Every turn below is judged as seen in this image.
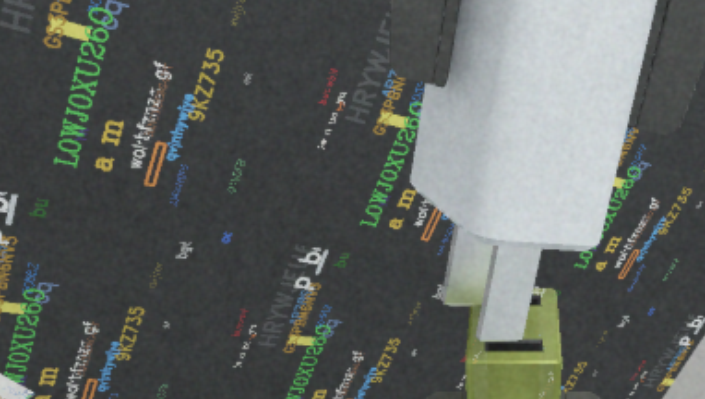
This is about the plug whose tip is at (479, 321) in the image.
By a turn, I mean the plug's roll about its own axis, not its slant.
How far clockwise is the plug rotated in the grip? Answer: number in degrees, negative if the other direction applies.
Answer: -25

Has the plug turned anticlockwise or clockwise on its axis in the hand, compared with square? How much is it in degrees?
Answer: 25° anticlockwise
